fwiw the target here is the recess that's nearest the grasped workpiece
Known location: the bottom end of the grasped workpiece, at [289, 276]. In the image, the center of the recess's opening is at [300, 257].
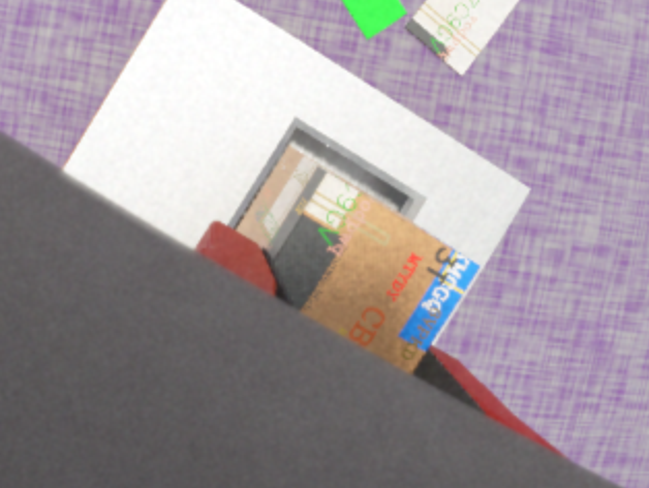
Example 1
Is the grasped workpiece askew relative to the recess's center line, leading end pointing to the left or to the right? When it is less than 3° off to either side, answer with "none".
none

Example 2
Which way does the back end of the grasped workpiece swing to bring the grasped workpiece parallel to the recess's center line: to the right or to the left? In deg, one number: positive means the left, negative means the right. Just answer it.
0

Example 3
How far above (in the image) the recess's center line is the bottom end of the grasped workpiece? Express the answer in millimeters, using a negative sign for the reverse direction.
0

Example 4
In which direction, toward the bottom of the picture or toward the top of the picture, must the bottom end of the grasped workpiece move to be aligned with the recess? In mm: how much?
0 mm

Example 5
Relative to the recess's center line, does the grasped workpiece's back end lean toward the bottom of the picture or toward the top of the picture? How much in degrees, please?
0°
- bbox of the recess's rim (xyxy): [181, 127, 417, 380]
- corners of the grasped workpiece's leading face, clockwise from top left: [289, 147], [405, 218], [288, 398], [172, 332]
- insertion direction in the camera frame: [-0.04, 0.00, 1.00]
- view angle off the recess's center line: 14°
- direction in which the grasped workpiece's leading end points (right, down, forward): [-0.04, 0.00, 1.00]
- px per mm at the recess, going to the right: 4.1

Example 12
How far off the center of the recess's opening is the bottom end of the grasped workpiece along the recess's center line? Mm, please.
Unclear when looking along the axis: about 2 to 26 mm. A side view would settle it.
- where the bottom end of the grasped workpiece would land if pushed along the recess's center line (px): [279, 258]
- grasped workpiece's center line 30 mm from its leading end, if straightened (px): [308, 312]
